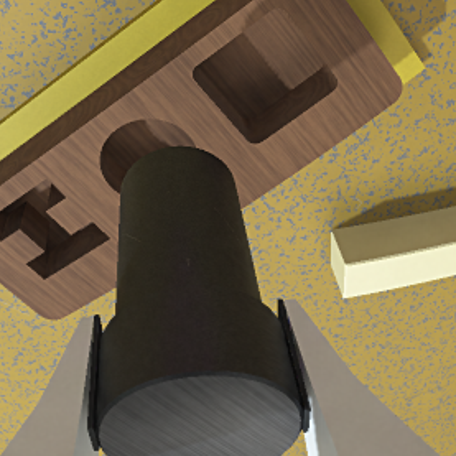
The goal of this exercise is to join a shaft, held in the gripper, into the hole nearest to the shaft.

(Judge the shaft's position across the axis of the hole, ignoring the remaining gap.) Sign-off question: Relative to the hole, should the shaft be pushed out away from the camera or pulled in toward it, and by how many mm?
Out away from the camera, 11.8 mm

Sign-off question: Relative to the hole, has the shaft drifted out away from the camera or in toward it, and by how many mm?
In toward the camera, 11.8 mm

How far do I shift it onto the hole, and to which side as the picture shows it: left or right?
6.6 mm to the left

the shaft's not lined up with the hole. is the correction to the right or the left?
to the left

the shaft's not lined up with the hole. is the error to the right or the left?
to the right
